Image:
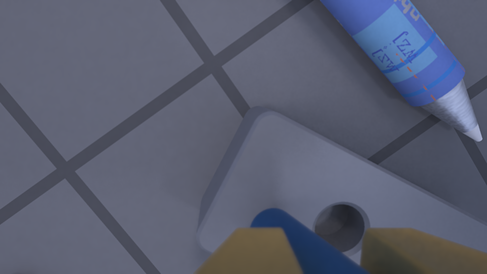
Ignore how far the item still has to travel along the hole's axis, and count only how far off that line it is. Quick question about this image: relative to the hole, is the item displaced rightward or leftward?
It's displaced leftward.

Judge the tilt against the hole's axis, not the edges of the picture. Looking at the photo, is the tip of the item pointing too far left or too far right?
It's pointing too far left.

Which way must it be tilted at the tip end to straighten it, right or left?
right

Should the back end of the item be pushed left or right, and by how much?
Left, 7°

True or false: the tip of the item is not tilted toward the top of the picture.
True

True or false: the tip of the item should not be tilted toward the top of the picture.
False

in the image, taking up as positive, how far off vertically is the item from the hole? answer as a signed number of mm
+3.4 mm
